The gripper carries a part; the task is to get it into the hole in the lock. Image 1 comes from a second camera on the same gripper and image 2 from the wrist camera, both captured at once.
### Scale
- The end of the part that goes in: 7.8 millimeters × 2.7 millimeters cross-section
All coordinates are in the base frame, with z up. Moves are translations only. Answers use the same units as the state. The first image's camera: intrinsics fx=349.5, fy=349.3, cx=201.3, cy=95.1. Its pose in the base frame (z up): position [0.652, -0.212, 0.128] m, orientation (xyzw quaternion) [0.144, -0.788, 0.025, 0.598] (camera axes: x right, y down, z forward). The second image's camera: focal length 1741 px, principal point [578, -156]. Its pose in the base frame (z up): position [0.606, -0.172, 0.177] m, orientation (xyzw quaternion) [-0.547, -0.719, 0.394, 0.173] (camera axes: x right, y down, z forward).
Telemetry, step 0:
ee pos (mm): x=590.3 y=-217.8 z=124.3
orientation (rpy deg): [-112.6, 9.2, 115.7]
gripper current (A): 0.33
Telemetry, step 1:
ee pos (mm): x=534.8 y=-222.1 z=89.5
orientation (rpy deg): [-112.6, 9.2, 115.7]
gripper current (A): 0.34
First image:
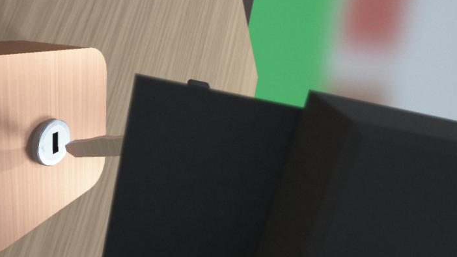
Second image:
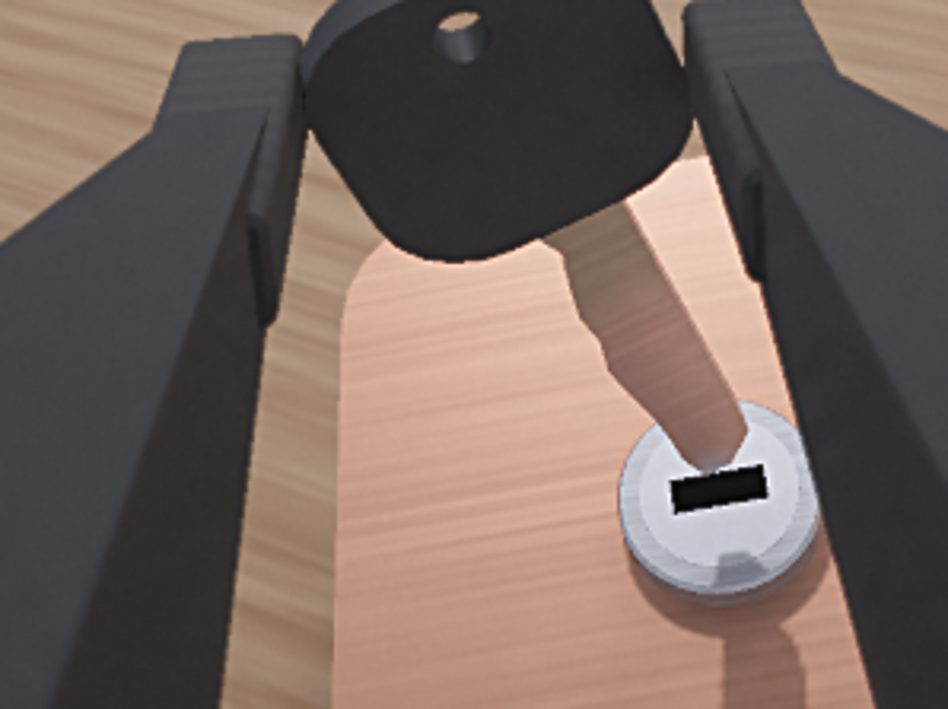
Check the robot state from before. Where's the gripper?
x=534.8 y=-222.1 z=89.5
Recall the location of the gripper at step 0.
x=590.3 y=-217.8 z=124.3
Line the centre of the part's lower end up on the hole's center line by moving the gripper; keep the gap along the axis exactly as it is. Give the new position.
x=534.5 y=-222.6 z=89.5
